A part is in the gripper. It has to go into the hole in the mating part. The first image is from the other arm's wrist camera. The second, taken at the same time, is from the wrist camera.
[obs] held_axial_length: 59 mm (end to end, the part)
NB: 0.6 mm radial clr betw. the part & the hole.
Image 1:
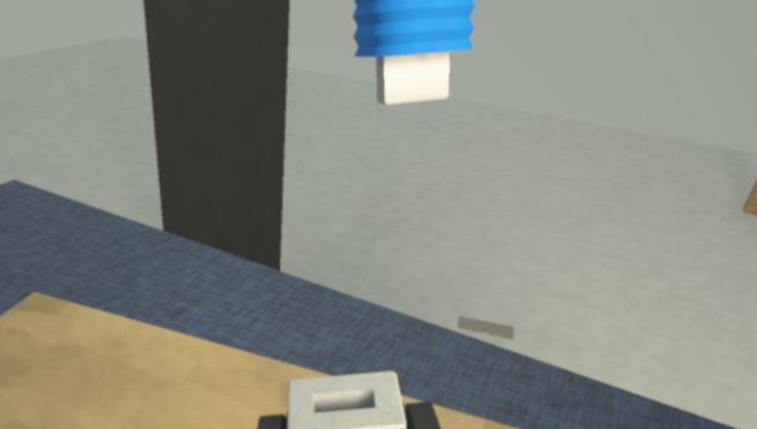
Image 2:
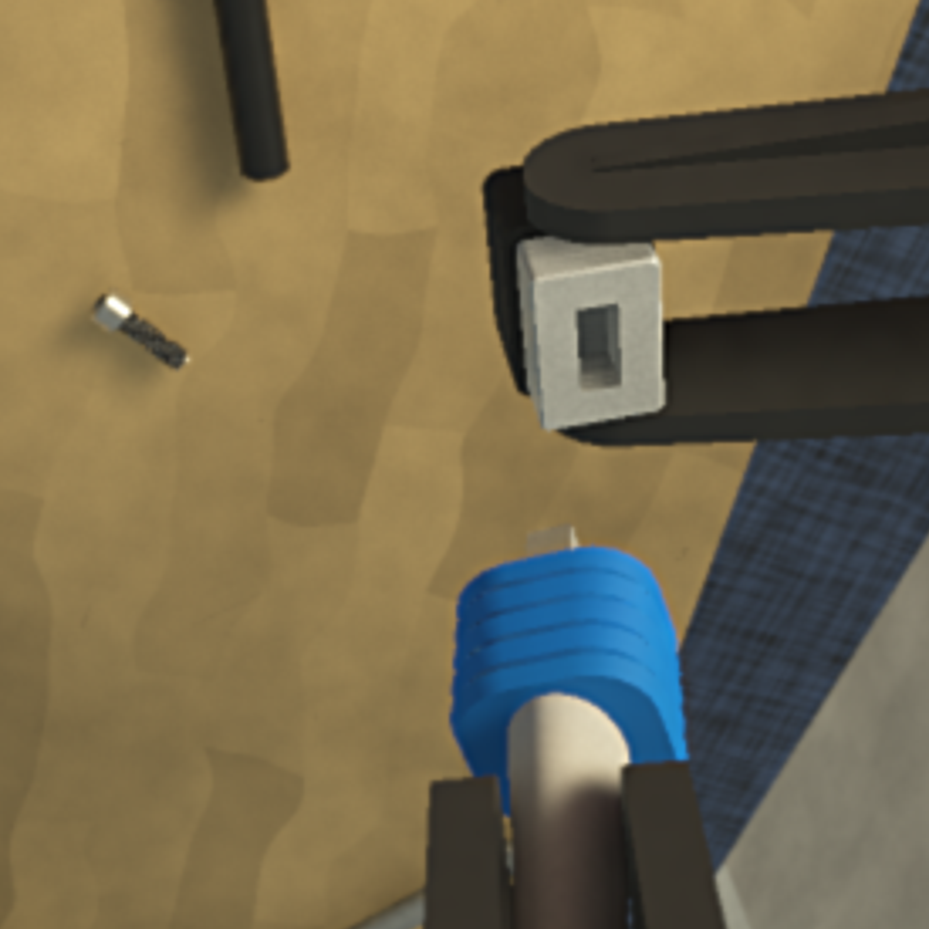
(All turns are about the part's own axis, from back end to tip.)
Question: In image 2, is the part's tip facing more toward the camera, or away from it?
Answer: Away
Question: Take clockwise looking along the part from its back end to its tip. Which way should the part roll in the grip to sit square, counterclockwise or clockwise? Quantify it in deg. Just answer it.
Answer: 12.8° clockwise
